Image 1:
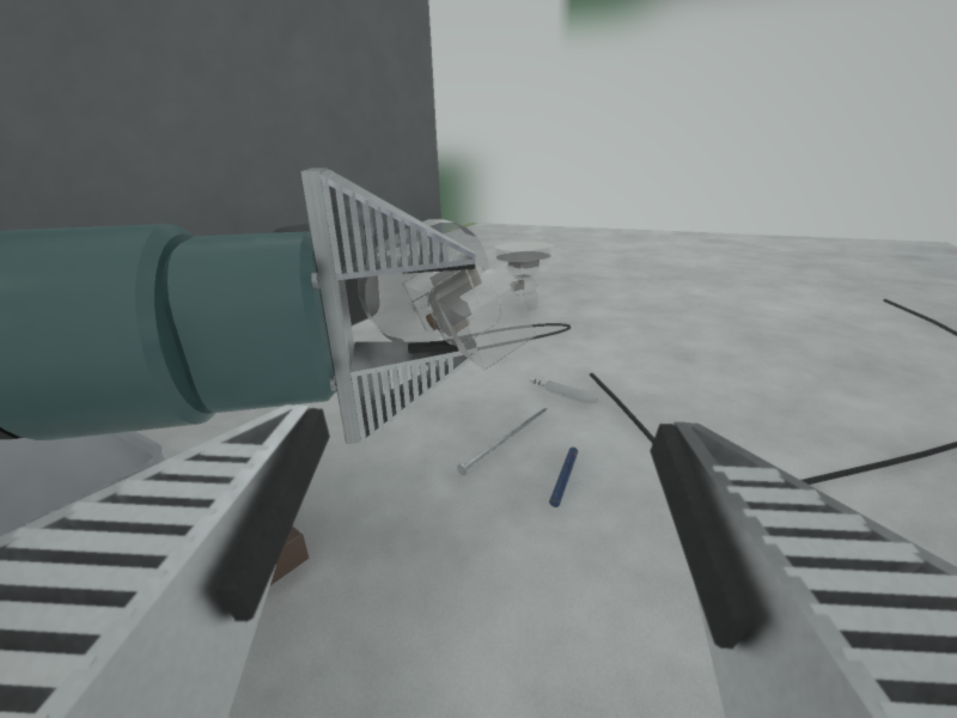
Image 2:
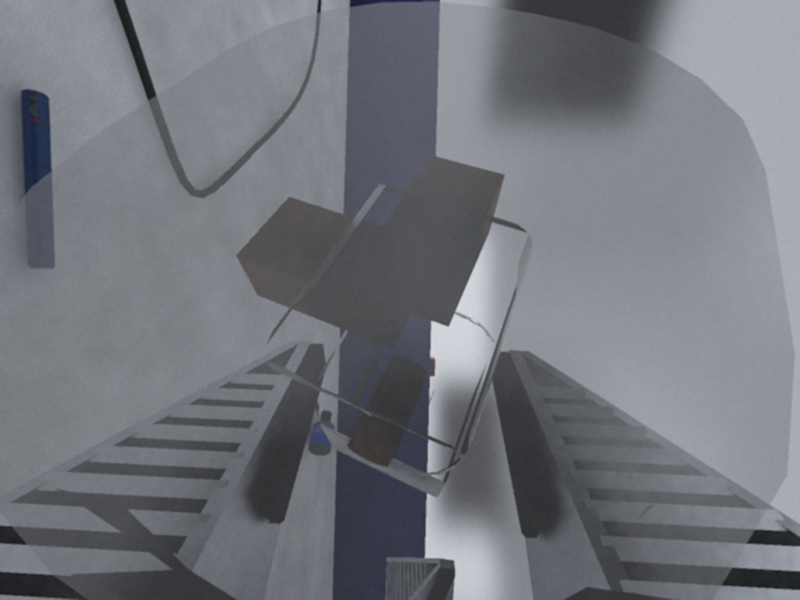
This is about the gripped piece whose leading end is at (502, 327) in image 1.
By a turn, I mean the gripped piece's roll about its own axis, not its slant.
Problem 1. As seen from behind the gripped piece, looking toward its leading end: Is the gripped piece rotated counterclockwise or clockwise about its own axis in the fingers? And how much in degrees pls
Clockwise, 21.0 degrees
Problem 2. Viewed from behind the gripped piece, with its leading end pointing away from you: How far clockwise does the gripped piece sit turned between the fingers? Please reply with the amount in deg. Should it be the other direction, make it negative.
+21.0
